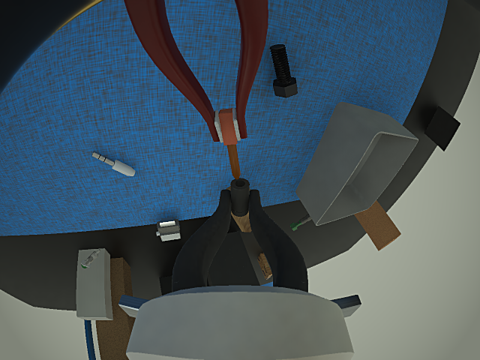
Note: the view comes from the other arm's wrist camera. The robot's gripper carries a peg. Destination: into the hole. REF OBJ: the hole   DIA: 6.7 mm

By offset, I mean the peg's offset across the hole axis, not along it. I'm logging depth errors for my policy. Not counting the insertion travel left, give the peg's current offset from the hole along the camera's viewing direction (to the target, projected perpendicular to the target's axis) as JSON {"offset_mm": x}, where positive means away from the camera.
{"offset_mm": 5.0}
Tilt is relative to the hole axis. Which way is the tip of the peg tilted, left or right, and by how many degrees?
Right, 7 degrees
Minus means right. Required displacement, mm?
-1.9 mm
